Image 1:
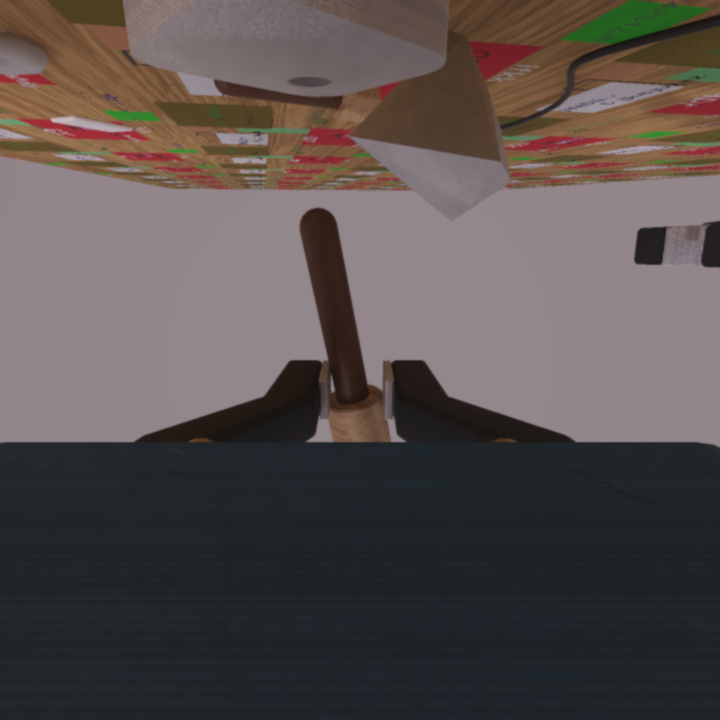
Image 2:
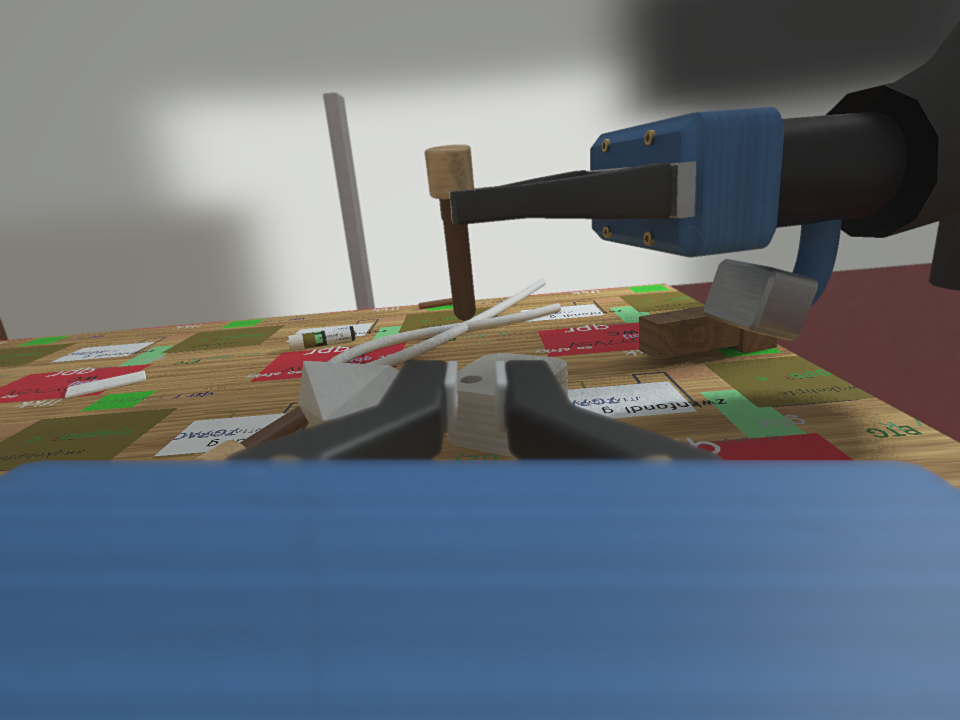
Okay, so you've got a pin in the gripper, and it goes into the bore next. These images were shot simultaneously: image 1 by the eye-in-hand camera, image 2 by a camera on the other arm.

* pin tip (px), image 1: (314, 208)
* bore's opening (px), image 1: (310, 83)
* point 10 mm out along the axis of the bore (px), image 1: (312, 136)
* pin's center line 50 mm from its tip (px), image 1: (354, 403)
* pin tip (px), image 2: (465, 319)
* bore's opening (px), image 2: (471, 379)
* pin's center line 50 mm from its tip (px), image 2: (451, 188)
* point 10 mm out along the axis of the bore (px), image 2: (468, 355)
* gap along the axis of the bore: 24.7 mm
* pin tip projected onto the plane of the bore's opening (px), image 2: (471, 379)
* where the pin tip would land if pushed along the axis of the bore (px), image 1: (310, 83)
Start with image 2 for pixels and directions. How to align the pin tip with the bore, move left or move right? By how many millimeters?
left, 0.1 mm
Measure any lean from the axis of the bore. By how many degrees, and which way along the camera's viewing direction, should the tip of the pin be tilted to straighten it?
10.4° toward the camera
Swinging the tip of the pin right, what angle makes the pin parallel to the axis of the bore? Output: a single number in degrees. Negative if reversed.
-0.6
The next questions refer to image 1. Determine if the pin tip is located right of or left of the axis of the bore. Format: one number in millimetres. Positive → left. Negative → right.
0.0
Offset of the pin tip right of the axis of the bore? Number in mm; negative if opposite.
0.0
